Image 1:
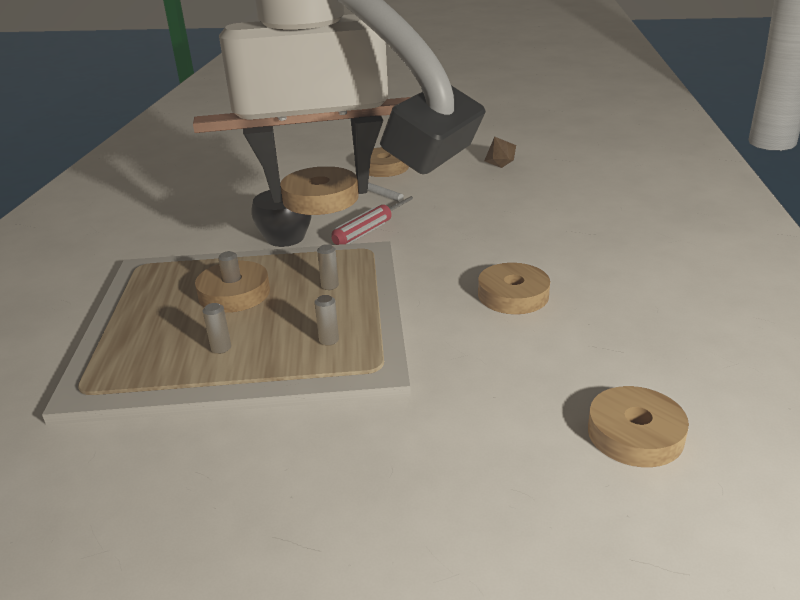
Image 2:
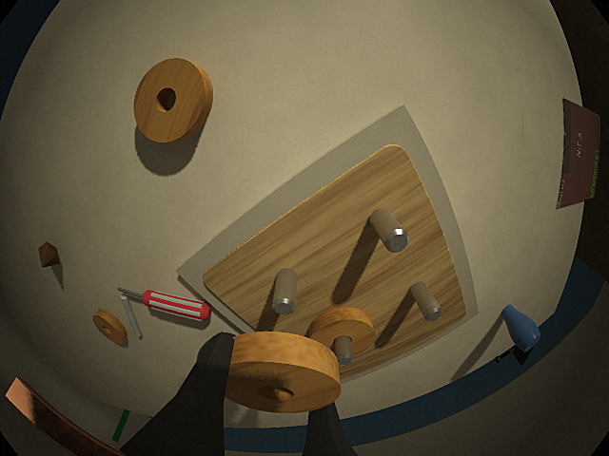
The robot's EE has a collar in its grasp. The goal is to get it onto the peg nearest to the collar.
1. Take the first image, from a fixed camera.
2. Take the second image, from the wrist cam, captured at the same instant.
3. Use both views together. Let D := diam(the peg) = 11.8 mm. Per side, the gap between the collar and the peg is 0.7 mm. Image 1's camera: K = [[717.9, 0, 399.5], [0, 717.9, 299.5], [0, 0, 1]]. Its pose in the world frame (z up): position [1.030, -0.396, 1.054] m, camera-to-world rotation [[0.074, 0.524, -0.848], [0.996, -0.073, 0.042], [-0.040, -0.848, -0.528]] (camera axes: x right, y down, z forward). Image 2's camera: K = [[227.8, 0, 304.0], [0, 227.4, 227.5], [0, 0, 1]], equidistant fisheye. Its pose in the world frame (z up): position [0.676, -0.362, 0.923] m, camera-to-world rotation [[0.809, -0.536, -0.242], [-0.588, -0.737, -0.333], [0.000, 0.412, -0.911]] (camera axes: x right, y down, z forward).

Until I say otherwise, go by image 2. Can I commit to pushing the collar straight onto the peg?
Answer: Yes. It's lined up and straight, so guide it straight on.
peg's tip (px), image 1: x=325, y=247
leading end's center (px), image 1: x=320, y=198
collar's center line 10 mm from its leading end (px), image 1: x=319, y=183
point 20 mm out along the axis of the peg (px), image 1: x=322, y=218
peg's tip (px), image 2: x=283, y=309
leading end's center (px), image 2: x=277, y=366
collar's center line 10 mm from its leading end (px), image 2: x=275, y=388
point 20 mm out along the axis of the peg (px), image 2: x=280, y=340
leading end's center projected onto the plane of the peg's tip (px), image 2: x=283, y=309
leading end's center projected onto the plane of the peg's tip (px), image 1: x=325, y=247
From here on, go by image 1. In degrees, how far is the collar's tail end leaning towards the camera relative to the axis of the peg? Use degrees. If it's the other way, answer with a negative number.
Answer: 0
